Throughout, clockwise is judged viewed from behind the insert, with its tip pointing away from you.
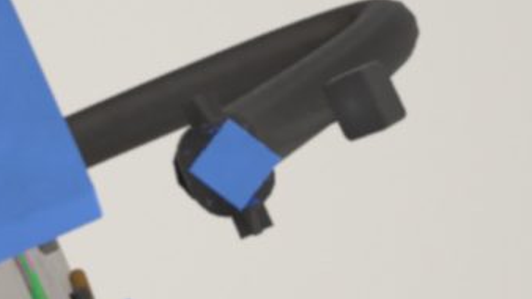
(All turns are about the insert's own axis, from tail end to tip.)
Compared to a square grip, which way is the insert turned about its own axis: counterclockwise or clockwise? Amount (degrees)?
Clockwise, 29°
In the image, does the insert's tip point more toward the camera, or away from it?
Toward
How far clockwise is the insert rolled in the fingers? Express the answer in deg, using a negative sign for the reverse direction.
29
